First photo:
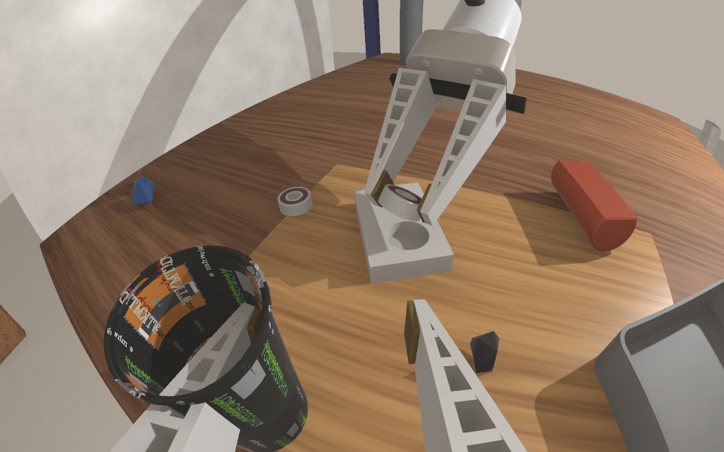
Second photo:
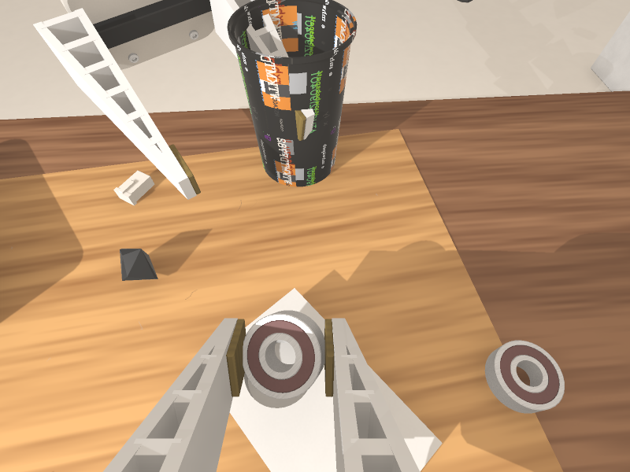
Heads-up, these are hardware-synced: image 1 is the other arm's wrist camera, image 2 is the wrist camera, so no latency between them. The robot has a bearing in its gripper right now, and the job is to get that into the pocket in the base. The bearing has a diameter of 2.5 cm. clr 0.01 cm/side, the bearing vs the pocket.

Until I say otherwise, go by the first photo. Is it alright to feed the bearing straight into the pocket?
No. Swing the bearing's back end 23° to the left and 20° toward the viewer, pivoting on its leading end. Shift the bearing 5 mm to the right. Then push it straight in.

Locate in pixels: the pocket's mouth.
(407, 234)

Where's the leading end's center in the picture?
(399, 209)

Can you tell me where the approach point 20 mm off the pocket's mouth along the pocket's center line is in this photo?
(408, 207)

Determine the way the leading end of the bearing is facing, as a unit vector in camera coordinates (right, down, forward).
[-0.38, 0.85, 0.37]

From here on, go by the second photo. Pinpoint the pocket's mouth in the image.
(278, 369)

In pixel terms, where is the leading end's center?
(288, 349)

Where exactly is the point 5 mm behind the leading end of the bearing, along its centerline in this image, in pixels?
(284, 352)

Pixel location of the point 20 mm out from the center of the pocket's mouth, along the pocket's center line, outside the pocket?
(273, 355)

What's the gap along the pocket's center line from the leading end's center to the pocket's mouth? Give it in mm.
18 mm

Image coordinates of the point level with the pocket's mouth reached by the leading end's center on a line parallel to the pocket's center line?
(291, 363)

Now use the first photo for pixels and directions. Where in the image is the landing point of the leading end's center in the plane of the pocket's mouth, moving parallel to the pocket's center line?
(398, 234)
